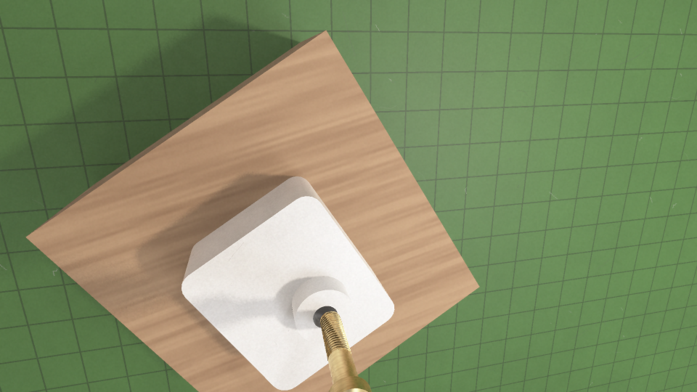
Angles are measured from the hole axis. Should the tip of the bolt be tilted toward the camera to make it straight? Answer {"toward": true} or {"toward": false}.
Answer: {"toward": true}
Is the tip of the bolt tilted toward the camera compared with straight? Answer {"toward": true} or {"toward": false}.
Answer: {"toward": false}
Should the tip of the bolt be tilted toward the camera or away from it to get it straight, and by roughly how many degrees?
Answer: Toward the camera, 4°
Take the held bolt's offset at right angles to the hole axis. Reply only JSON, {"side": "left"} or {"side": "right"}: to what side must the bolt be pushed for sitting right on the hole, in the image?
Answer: {"side": "left"}
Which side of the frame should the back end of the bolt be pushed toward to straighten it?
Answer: Right
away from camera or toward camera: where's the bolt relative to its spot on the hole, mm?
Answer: away from camera, 1.0 mm
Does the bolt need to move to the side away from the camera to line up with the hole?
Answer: No
